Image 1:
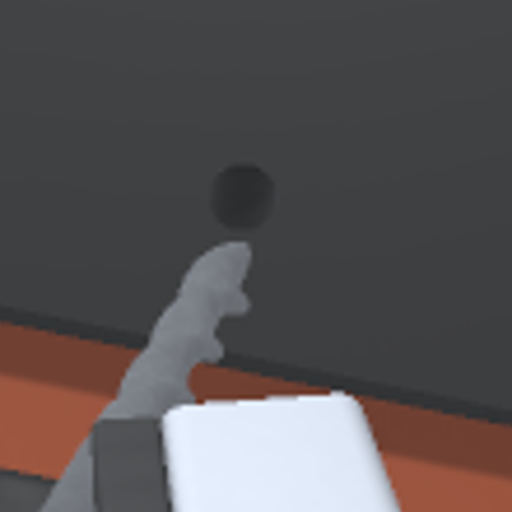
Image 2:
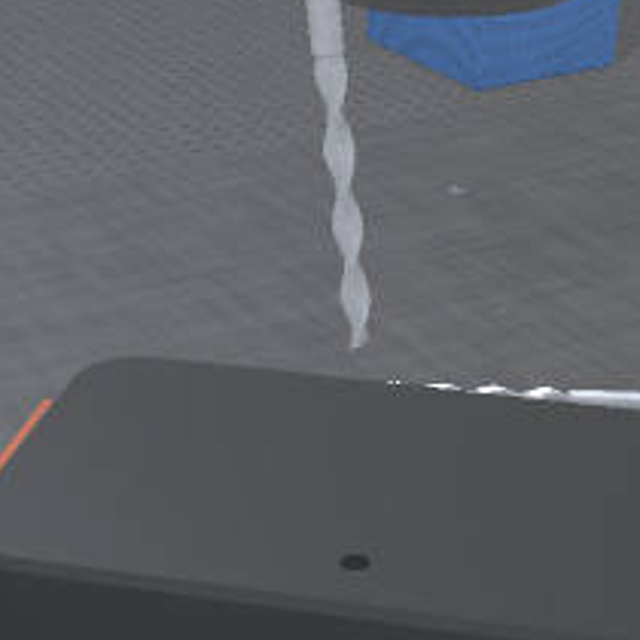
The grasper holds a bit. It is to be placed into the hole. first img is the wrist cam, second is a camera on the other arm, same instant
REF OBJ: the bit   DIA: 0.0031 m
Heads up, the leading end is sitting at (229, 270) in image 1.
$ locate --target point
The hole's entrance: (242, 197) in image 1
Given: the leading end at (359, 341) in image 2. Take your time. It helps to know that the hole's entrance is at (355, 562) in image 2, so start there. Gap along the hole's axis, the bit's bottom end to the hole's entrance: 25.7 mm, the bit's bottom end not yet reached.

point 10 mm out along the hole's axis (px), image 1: (238, 243)
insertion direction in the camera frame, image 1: [0.09, -0.34, 0.94]
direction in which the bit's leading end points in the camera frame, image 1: [0.21, -0.34, 0.92]
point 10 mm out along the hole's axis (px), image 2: (357, 484)
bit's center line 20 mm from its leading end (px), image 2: (339, 157)
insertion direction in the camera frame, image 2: [0.00, 0.83, 0.56]
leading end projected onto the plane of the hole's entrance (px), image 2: (354, 550)
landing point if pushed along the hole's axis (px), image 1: (241, 149)
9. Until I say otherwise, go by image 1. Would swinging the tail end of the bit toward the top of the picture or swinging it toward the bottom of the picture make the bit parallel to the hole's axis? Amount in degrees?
1° up
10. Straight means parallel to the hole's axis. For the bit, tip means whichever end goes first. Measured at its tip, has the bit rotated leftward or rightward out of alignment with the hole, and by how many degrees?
Rightward, 7°
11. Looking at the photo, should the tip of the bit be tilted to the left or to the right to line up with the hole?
To the left.
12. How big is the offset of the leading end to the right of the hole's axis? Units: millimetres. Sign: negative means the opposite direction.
-0.1
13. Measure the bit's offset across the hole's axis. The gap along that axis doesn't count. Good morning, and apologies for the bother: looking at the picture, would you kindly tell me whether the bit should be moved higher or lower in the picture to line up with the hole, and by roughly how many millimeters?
Lower, by 2.5 mm
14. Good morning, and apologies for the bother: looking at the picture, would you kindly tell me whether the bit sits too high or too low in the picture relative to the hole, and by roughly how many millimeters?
Too high, by 2.5 mm
